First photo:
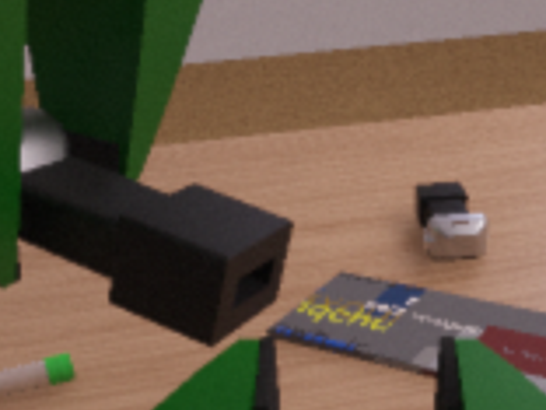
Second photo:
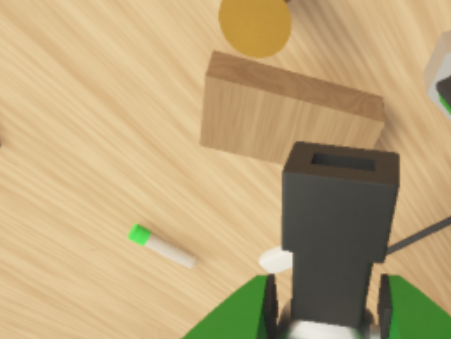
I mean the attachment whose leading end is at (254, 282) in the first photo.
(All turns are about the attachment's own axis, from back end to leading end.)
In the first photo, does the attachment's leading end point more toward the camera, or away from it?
toward

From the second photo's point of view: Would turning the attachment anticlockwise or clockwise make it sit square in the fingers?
anticlockwise
